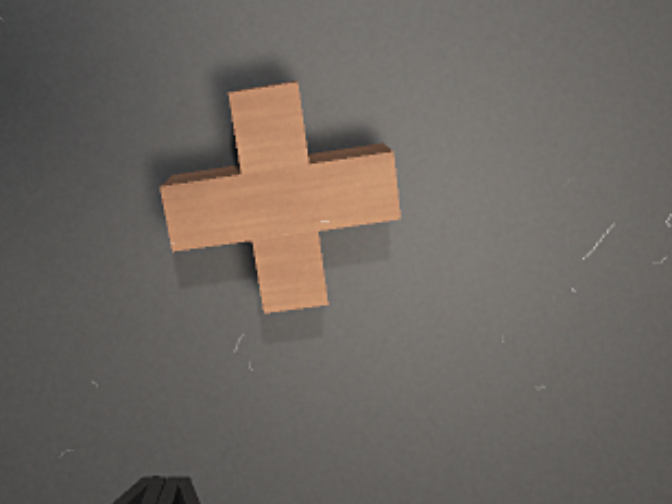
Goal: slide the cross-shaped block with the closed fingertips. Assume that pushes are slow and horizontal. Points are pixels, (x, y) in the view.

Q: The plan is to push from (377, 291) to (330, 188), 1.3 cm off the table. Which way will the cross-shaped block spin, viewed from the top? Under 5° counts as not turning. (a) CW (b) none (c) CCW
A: c
